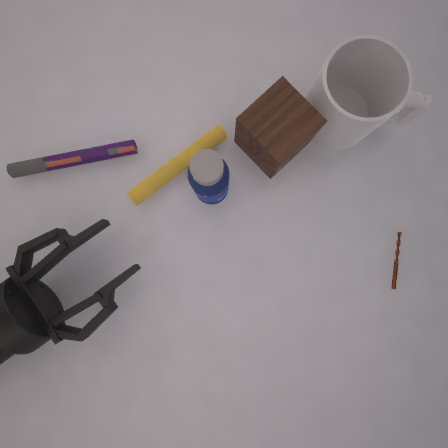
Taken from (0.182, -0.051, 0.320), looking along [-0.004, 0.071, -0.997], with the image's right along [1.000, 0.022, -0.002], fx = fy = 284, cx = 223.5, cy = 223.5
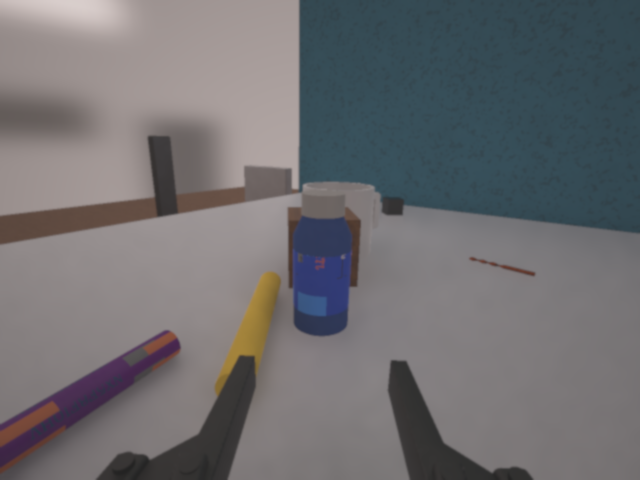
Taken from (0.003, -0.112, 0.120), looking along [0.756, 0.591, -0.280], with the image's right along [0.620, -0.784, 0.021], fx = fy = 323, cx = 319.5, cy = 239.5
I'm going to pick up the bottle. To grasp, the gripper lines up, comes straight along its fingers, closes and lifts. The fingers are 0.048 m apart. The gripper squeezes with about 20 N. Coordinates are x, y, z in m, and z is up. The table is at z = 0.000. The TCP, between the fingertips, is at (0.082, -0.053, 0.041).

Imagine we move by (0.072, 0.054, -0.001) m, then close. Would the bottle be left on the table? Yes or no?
Yes

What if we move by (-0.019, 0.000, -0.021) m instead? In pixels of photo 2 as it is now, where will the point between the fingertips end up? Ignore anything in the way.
(285, 454)

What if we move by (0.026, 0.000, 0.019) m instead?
(362, 300)
